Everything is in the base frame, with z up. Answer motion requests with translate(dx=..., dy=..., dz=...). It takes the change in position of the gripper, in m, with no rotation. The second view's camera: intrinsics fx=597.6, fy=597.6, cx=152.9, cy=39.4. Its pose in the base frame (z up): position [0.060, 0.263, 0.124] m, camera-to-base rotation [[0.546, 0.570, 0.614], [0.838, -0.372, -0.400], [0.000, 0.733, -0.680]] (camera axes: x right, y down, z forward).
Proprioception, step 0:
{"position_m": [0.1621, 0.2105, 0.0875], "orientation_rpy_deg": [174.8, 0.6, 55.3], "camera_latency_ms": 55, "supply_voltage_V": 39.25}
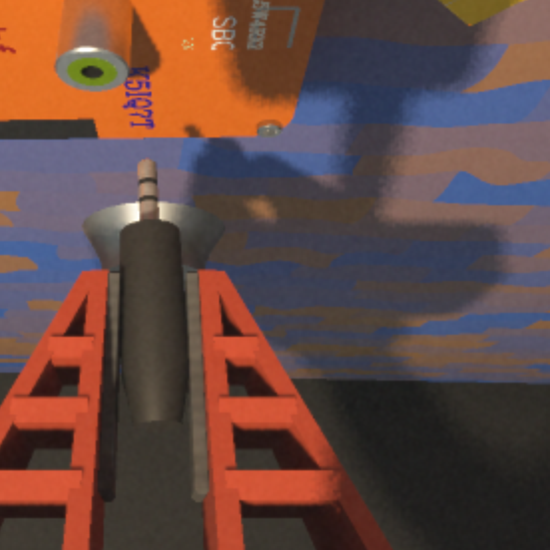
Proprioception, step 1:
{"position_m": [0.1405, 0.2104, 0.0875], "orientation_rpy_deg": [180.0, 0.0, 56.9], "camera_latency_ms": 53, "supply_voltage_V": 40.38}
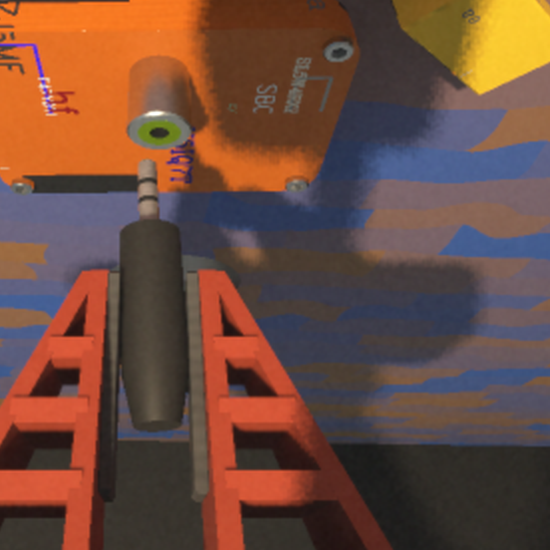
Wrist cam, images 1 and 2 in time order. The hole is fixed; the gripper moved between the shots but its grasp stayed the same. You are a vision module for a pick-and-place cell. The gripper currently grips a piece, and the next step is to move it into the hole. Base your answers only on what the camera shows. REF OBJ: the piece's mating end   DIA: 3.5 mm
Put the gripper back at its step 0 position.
translate(dx=0.0216, dy=0.0001, dz=0.0000)
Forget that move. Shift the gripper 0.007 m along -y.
translate(dx=0.0000, dy=-0.0070, dz=0.0000)
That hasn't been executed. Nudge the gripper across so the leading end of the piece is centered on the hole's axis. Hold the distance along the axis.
translate(dx=0.0048, dy=-0.0003, dz=0.0000)
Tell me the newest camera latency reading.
53 ms
